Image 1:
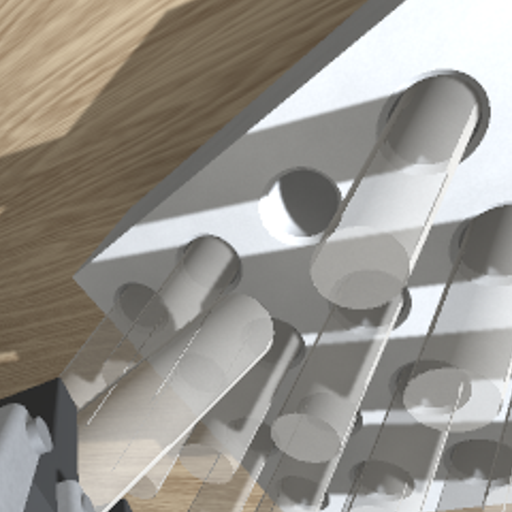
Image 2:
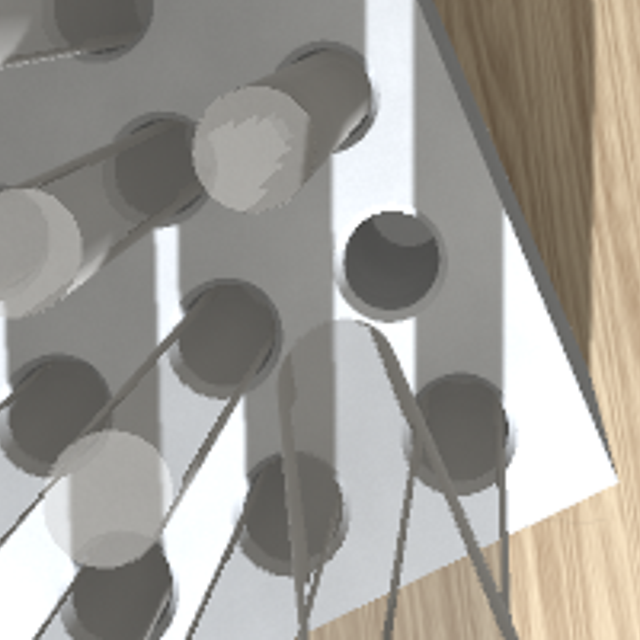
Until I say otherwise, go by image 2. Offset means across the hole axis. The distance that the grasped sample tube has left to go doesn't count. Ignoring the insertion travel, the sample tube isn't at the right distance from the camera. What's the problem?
It's too far from the camera.
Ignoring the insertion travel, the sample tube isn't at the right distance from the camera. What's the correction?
Bring it closer to the camera.
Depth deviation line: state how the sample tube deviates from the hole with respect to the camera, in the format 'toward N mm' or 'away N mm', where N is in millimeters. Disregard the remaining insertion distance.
away 2.8 mm
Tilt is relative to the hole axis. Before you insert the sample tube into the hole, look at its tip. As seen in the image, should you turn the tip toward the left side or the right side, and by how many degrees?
The right side, 14 degrees
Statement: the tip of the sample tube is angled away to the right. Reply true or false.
false
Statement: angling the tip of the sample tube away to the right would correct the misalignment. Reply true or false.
true
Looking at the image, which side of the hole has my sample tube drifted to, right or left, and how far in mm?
Left, 2.0 mm
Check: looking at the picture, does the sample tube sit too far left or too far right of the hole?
Too far left
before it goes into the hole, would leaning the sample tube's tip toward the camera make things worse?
no
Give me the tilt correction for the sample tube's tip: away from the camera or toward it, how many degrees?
Toward the camera, 6°
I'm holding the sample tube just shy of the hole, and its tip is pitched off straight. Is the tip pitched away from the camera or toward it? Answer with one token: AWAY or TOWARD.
AWAY
